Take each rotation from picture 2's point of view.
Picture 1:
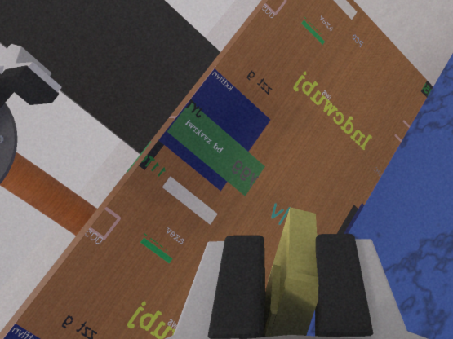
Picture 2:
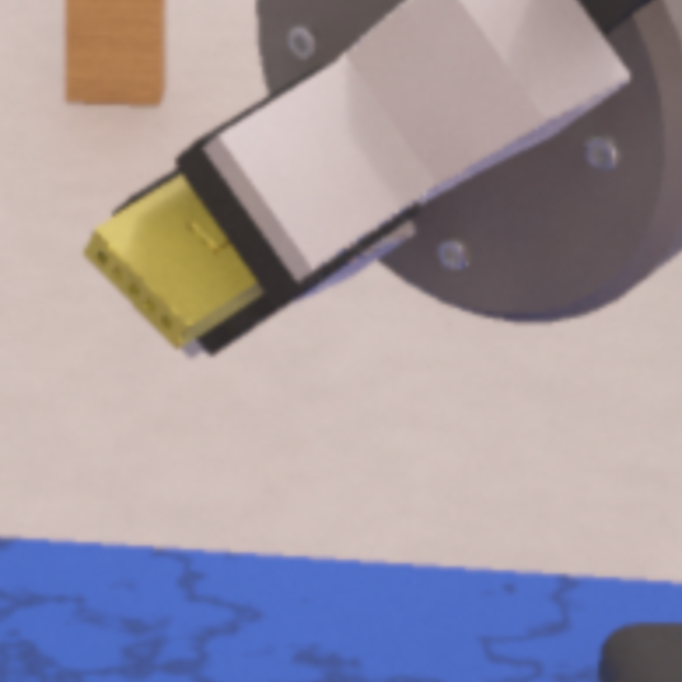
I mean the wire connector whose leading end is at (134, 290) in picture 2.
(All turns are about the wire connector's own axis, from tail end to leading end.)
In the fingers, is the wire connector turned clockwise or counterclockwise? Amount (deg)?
counterclockwise, 15°
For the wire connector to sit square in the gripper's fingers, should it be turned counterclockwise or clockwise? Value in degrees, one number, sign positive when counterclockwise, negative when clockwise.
-15
